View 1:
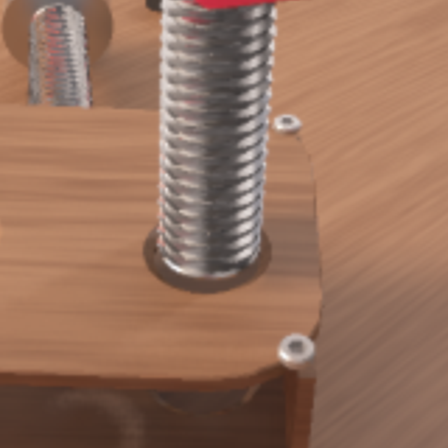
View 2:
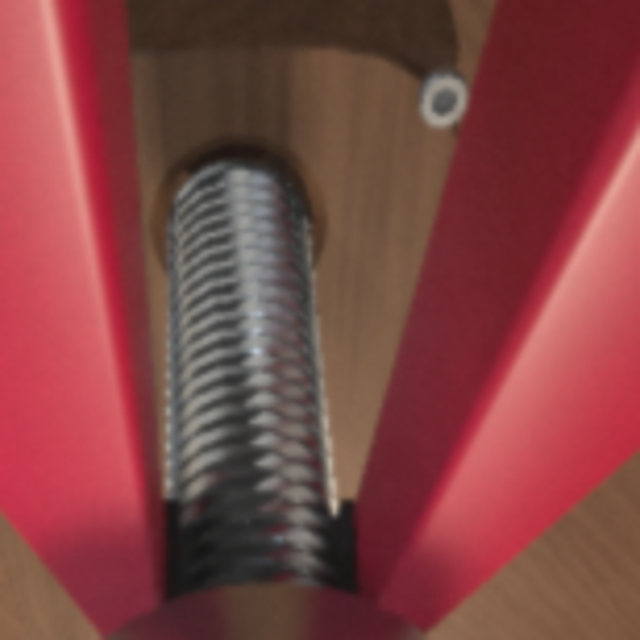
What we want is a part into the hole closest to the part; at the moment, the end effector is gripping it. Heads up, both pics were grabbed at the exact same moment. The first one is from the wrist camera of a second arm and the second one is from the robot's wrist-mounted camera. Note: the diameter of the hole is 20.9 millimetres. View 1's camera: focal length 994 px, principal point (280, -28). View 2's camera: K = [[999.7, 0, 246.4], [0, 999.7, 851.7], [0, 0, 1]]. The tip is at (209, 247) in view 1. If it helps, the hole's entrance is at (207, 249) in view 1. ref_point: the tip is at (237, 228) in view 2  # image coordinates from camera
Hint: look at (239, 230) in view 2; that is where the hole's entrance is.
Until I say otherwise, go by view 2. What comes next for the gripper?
It's lined up and straight, so slide it straight in.
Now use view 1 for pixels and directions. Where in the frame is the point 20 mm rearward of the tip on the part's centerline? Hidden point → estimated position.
(213, 162)
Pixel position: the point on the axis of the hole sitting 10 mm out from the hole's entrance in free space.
(209, 207)
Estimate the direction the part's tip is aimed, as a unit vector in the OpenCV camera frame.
[-0.06, 0.91, 0.42]
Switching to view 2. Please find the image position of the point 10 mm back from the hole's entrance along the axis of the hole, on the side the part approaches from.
(241, 276)
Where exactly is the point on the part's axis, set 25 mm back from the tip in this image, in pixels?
(243, 349)
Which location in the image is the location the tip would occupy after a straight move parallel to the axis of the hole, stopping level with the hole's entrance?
(237, 228)
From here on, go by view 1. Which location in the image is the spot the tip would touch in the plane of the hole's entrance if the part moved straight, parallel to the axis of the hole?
(209, 248)
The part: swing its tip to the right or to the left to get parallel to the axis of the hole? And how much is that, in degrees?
left, 0.1°
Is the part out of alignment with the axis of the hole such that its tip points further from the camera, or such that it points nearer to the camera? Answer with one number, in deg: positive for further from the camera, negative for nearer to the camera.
0.1
